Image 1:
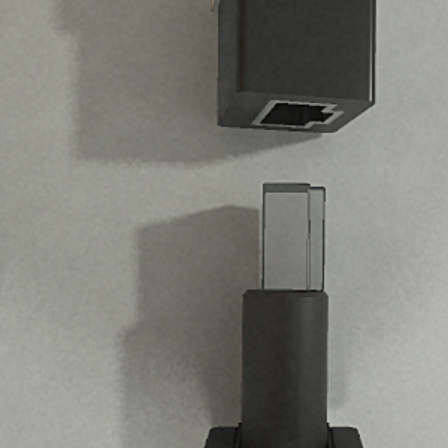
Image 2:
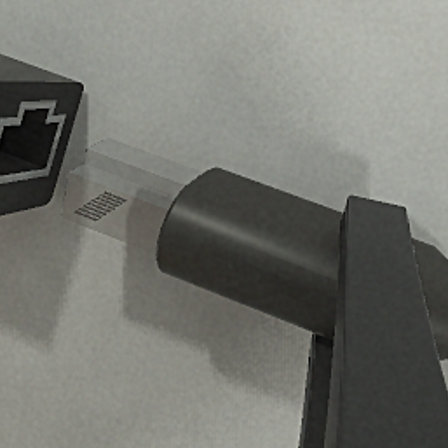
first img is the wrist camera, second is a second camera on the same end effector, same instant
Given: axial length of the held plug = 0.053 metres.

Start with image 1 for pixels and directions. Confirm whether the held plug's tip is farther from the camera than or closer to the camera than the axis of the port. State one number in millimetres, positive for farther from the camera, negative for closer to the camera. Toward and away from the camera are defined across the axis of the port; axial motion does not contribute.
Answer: -0.3
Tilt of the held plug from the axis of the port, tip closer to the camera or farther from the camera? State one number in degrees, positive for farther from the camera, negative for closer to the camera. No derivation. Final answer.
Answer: -1
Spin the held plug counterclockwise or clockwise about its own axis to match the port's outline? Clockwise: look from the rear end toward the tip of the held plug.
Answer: clockwise
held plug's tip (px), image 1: (286, 188)
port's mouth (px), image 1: (291, 114)
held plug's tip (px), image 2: (89, 179)
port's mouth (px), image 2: (25, 148)
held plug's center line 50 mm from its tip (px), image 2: (441, 312)
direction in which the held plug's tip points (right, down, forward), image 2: [-0.93, -0.30, 0.19]
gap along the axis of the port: 10.7 mm
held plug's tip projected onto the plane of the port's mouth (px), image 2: (23, 153)
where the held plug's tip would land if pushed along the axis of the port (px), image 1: (286, 114)
